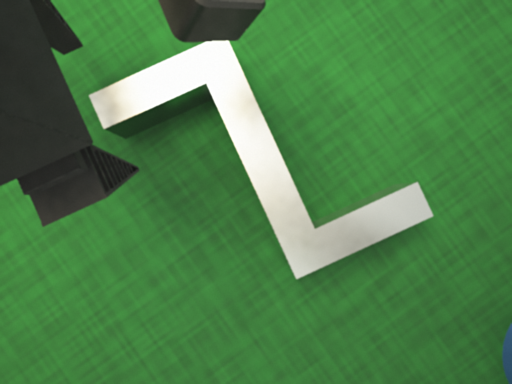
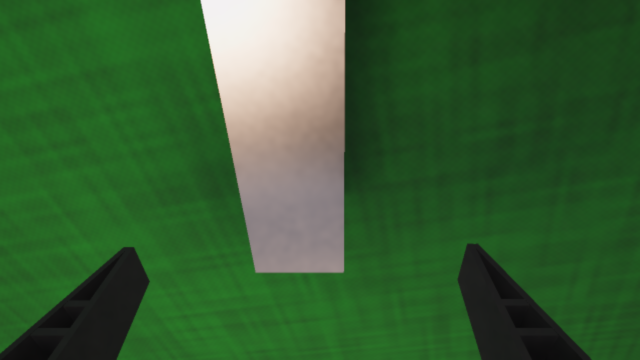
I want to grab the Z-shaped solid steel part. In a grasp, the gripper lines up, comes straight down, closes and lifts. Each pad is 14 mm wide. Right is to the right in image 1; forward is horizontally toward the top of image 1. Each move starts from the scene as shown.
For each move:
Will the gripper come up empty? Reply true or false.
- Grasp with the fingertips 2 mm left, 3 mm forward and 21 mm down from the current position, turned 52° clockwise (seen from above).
true
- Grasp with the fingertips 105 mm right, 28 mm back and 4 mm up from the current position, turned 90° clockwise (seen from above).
true
